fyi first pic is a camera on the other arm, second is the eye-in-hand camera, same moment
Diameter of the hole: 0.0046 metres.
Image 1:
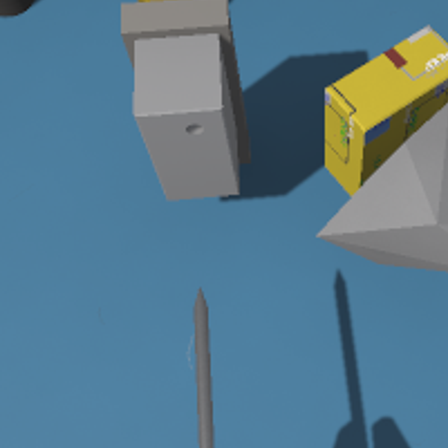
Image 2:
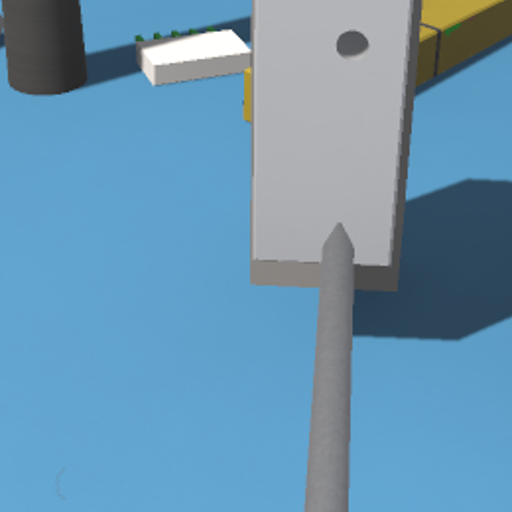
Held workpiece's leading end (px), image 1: (200, 288)
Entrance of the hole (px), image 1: (194, 129)
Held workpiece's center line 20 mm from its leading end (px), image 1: (203, 372)
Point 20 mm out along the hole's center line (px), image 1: (197, 198)
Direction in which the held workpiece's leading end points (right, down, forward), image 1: [-0.11, -0.88, 0.46]
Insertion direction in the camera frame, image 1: [-0.10, -0.88, 0.45]
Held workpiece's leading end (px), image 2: (339, 224)
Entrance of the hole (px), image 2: (352, 45)
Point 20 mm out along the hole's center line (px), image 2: (348, 109)
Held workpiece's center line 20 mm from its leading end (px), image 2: (333, 345)
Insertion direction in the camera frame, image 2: [-0.03, -0.47, 0.88]
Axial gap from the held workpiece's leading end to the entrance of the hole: 42.7 mm
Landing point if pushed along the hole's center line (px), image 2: (349, 60)
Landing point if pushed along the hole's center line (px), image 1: (195, 134)

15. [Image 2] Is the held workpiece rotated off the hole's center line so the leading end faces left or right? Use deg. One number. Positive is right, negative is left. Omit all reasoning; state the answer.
-1

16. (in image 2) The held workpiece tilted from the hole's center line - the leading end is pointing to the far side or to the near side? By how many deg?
0°

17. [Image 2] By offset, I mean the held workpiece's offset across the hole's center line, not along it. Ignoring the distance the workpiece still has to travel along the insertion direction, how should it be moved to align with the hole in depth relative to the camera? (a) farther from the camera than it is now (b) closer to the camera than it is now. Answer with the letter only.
b
